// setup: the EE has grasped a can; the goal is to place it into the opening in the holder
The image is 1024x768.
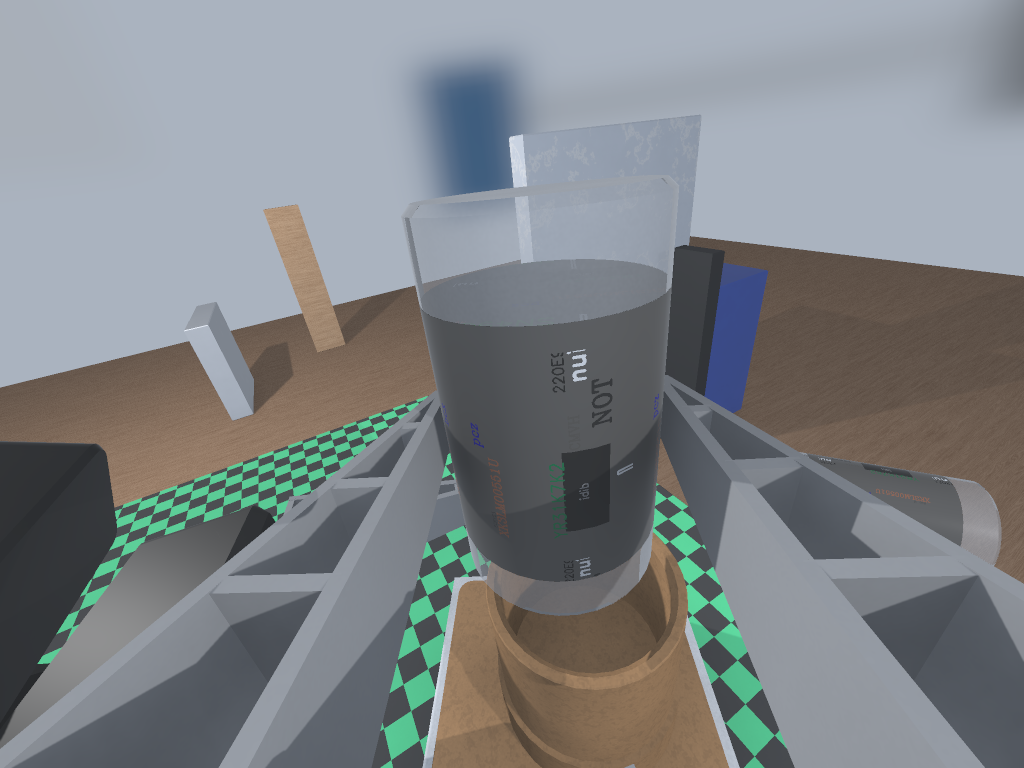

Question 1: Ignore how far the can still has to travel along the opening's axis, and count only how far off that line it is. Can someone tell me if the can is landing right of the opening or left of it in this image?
It's landing left of it.

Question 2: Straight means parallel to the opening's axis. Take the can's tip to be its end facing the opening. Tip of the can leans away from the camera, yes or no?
No

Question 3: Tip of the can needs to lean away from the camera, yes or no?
Yes

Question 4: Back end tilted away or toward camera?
away
